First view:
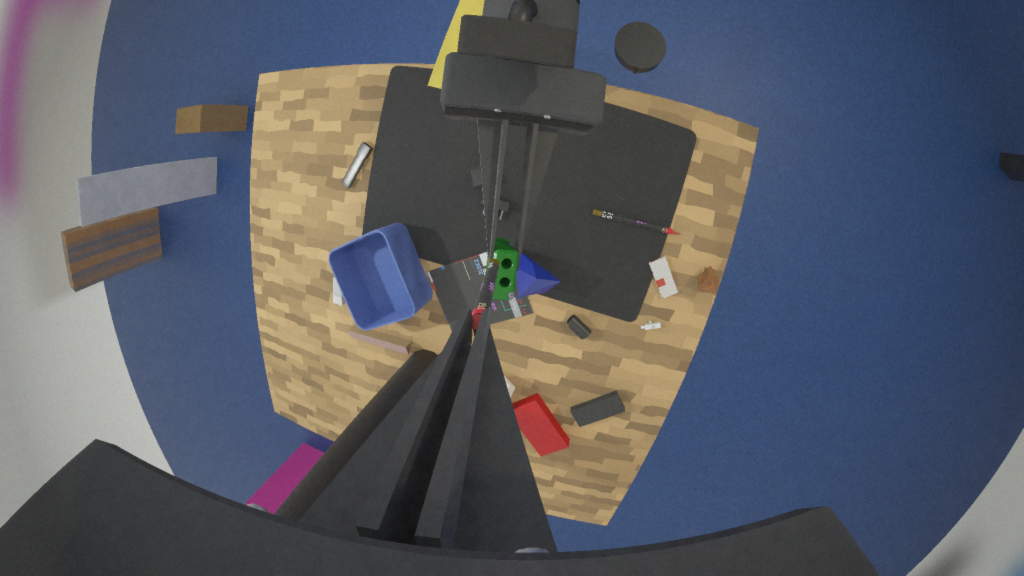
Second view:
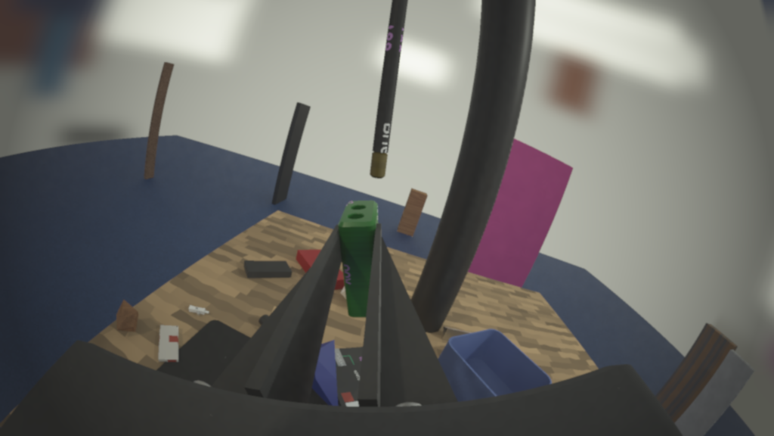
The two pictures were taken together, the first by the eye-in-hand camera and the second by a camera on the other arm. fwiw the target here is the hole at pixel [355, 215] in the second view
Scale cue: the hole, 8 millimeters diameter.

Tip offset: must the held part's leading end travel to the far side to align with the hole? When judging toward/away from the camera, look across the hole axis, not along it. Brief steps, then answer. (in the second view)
The second view: leading end at (377, 177), hole at (355, 215)
The first view: leading end at (494, 263), hole at (506, 263)
Let g be the gap along the axis, d the offset away from the second view's camera, and s the offset to the right in the second view
s ≈ 10.9 mm
In the second view it looks 16.8 mm out along the axis: 0.94 g + 0.33 d - 0.01 s = 16.8
In the first view it looks -4.2 mm out along the axis: 0.26 g + 0.85 d - 0.45 s = -4.2
Solving: g = 19.8 mm, d = -5.2 mm
Final answer: yes
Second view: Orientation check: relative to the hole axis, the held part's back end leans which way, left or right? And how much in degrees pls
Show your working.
Leading end at (377, 177)
50 mm back along its center line: (390, 66)
If it were straight, that would be at (373, 66)
The difference has a component of 17.3 px right
At about 2.32 px/mm, that's 17.3 / 2.32 = 7.5 mm
Its back end leans asin(7.5 / 50) = 9° that way, so its leading end points left
Final answer: right, 9 degrees
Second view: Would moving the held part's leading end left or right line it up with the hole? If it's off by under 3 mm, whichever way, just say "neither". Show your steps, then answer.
Leading end at (377, 177), hole at (355, 215)
Gap along the axis ≈ 19.7 mm
Pushed straight in, it lands at (378, 218)
Its miss has a component of 22.7 px right
Scale that way ≈ 2.08 px/mm
Offset = 22.7 / 2.08 = 10.9 mm
Final answer: left
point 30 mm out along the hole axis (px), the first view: (512, 274)
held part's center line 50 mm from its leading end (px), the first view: (488, 284)
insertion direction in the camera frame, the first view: [-0.13, -0.29, 0.95]
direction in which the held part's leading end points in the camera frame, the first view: [0.02, -0.29, 0.96]
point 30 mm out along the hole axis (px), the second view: (352, 154)
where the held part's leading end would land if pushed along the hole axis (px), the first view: (491, 257)
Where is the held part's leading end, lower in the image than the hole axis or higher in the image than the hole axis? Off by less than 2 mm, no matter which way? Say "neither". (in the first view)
higher
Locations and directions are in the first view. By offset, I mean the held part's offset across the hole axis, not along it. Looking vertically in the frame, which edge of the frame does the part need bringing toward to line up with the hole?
The bottom edge
